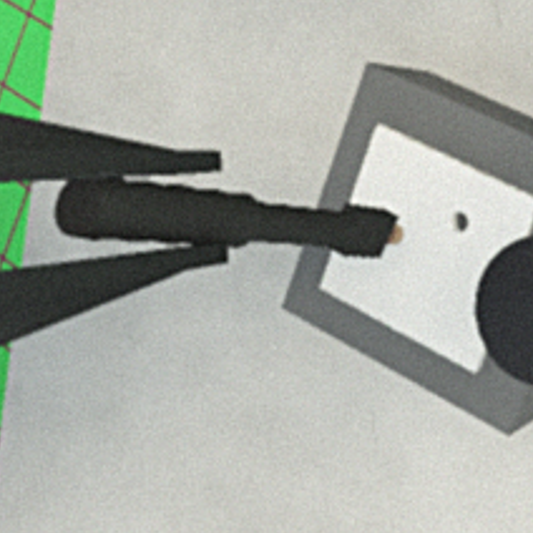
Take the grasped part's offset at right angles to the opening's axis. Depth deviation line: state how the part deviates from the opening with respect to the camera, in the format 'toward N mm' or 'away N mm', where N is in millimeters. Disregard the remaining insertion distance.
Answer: away 3.5 mm
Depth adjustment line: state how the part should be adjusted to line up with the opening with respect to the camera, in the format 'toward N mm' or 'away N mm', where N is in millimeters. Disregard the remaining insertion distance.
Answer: toward 3.5 mm
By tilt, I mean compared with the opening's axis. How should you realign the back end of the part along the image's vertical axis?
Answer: Tilt it down
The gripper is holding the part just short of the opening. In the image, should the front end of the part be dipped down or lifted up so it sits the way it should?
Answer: up
